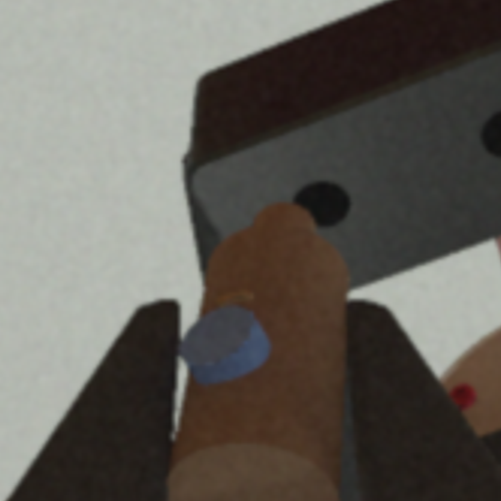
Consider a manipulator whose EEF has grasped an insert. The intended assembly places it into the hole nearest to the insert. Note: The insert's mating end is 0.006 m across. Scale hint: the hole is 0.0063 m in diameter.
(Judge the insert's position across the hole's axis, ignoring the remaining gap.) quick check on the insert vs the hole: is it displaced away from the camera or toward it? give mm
toward the camera, 6.4 mm

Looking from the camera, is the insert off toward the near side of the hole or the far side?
Near side

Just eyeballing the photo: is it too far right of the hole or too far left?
It's too far left.

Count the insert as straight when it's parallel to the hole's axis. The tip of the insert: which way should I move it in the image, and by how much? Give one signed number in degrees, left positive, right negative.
5°

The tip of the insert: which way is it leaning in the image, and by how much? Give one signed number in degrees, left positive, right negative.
-5°
